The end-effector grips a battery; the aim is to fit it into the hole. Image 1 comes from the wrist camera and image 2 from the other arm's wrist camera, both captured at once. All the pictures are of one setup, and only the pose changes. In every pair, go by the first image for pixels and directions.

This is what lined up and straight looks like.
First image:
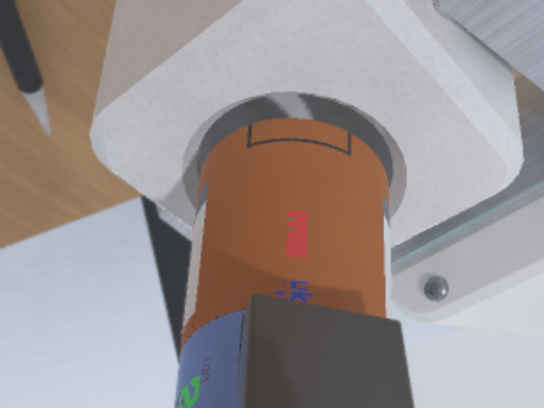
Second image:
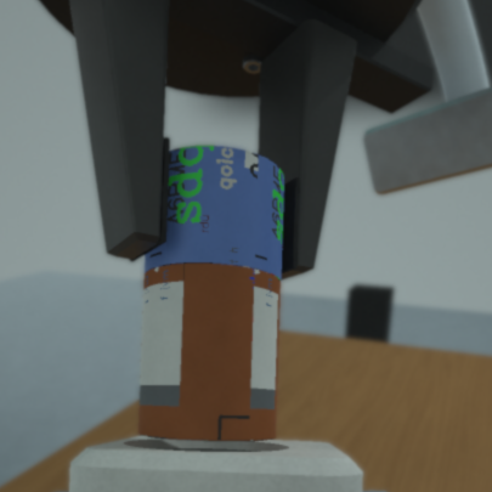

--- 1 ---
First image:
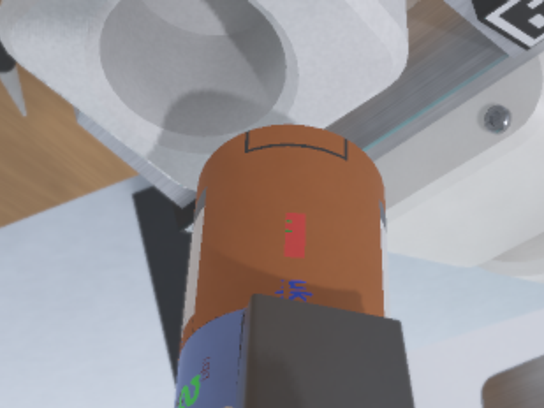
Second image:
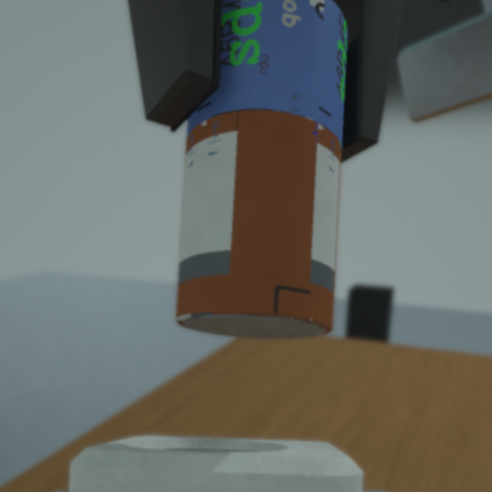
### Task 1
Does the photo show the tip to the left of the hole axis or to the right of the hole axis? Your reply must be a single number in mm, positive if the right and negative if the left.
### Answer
+15
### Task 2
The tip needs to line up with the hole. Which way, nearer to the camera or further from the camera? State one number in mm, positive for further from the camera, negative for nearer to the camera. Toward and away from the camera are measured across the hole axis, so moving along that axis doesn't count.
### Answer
-2
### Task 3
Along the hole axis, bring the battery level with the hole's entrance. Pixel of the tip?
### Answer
[295, 98]
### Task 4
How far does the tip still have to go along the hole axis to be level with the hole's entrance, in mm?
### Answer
20 mm

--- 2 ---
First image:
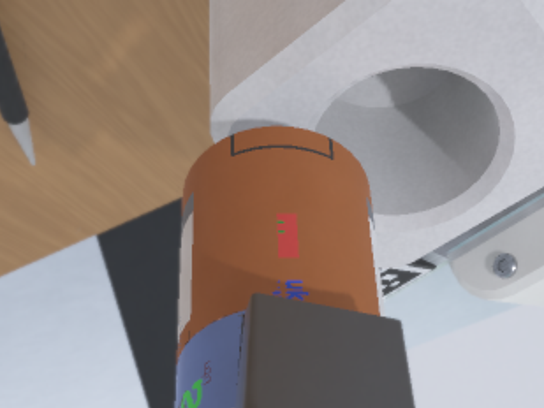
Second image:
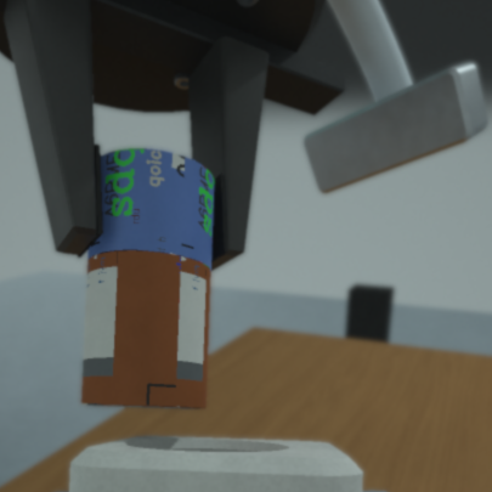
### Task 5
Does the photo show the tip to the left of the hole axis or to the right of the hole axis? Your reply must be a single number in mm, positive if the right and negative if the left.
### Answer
-19
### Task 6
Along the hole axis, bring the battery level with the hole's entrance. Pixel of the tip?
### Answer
[275, 166]
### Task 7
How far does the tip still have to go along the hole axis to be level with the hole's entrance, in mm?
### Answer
6 mm
